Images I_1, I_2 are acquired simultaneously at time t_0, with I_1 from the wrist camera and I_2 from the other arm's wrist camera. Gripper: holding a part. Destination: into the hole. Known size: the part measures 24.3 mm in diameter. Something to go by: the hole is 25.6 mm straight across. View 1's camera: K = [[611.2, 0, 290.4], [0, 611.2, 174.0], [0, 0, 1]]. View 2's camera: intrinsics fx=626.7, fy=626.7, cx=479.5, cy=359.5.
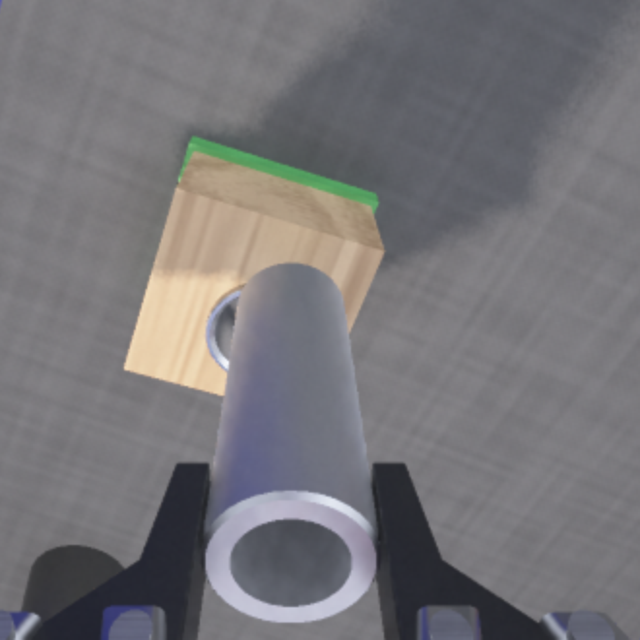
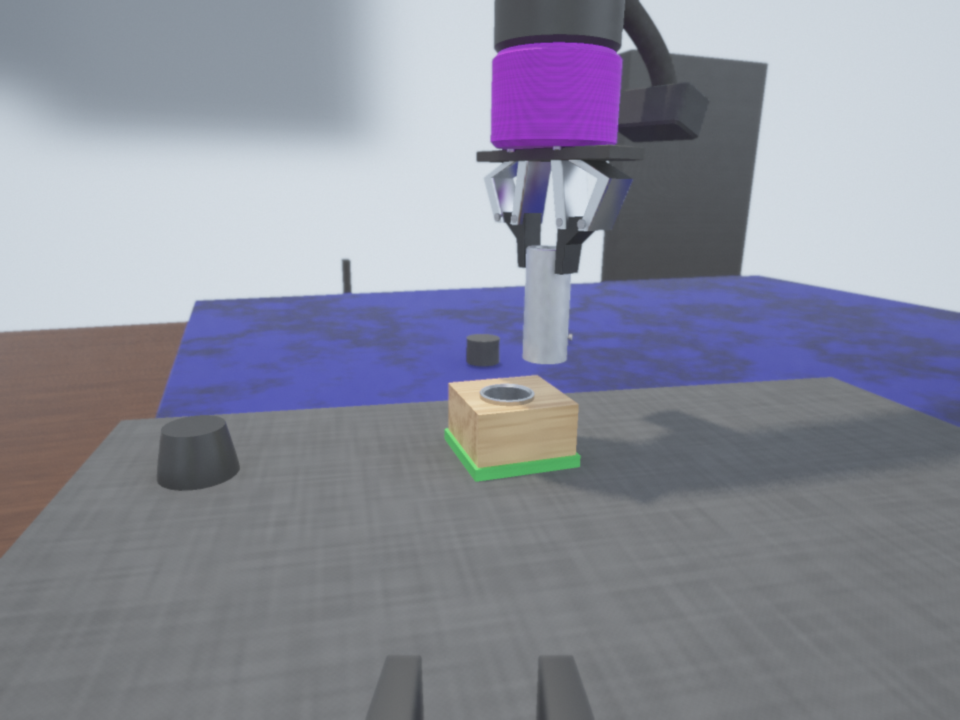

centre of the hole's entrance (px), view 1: [262, 337]
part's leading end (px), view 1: [290, 310]
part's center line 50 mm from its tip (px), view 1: [290, 495]
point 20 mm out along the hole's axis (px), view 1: [258, 388]
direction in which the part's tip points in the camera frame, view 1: [0.00, -0.35, 0.94]
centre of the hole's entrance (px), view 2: [506, 391]
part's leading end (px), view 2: [544, 358]
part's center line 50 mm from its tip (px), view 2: [548, 268]
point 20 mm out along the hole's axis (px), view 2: [507, 357]
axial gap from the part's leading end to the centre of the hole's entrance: 18.1 mm
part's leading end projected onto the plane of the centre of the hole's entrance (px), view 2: [543, 388]
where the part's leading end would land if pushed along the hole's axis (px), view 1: [290, 270]

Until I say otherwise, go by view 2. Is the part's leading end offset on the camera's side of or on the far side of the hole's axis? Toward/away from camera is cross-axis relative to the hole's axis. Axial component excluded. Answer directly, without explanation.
far side

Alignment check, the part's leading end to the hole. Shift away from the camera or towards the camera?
towards

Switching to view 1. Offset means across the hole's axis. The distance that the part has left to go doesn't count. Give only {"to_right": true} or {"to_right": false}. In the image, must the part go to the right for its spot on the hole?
{"to_right": false}

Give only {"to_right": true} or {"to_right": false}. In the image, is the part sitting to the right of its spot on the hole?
{"to_right": true}
